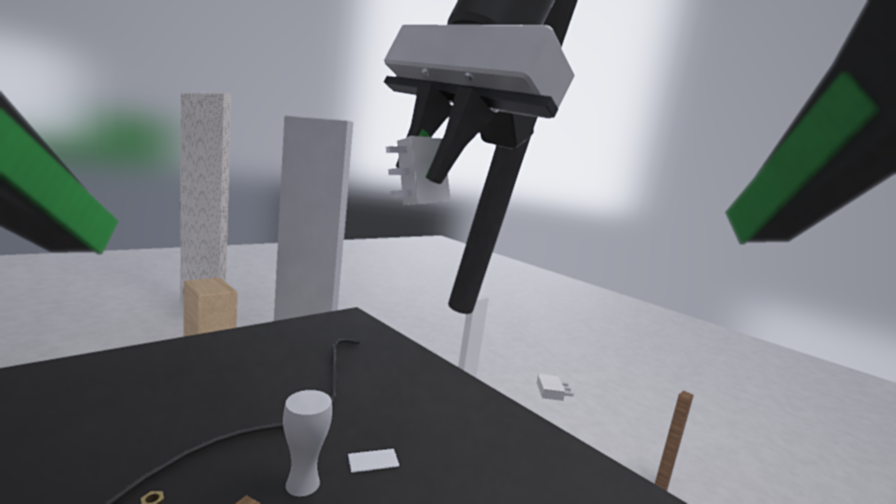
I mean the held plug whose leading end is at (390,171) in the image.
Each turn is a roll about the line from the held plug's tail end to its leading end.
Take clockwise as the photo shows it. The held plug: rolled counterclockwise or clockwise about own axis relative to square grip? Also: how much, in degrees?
counterclockwise, 19.3 degrees
